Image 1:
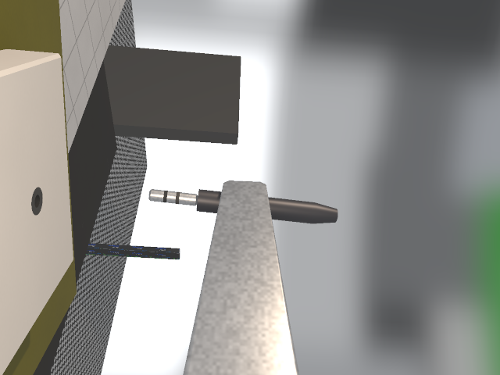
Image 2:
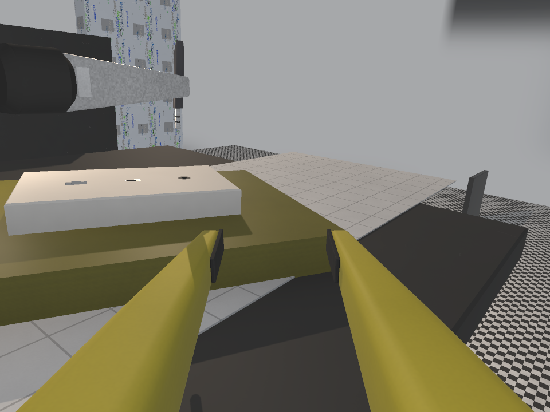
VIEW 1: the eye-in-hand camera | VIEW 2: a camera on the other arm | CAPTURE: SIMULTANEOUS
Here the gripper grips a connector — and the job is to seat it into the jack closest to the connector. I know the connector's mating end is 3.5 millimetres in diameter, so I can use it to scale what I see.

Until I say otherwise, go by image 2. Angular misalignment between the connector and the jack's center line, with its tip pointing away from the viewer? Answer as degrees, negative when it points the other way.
3
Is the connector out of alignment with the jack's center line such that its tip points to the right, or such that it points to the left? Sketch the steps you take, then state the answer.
Tip at (177, 128)
50 mm back along its center line: (179, 50)
If it were straight, that would be at (175, 50)
The difference has a component of 3.7 px to the right
At about 1.61 px/mm, that's 3.7 / 1.61 = 2.3 mm
Its rear end leans asin(2.3 / 50) = 3° that way, so its tip points to the left
Answer: left
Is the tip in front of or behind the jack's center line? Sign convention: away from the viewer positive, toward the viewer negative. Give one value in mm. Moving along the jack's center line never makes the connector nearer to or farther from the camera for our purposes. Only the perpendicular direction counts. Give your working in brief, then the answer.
Image 2: tip at (177, 128), jack at (184, 177)
Image 1: tip at (149, 194), jack at (37, 201)
Let g be the gap along the axis, d the offset away from image 2's camera, and s the offset to the right in image 2
s ≈ -4.1 mm
In image 2 it looks 33.5 mm out along the axis: 0.97 g + 0.24 d = 33.5
In image 1 it looks -3.9 mm across the axis (down is positive): -0.97 d - 0.23 s = -3.9
Solving: g = 33.3 mm, d = 5.0 mm
Answer: 5.0
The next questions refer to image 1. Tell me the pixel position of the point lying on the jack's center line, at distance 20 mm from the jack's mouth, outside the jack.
(105, 205)
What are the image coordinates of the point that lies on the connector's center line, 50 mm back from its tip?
(316, 213)
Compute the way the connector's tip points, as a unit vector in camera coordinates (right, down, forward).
[-0.99, -0.11, -0.12]
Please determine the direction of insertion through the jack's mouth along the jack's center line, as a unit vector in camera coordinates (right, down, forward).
[-1.00, -0.07, -0.06]
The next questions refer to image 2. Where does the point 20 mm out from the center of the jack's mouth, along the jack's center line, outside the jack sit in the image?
(183, 149)
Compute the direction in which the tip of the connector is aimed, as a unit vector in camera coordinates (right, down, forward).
[-0.11, 0.93, 0.34]
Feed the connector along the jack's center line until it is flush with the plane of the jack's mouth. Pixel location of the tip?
(178, 176)
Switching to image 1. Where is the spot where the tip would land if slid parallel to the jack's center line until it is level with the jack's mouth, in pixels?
(31, 187)
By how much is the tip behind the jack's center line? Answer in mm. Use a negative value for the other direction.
-5.0
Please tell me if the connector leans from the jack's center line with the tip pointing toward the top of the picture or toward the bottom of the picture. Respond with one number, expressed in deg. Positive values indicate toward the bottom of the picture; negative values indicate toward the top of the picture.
-3
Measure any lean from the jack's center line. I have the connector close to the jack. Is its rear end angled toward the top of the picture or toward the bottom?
Bottom
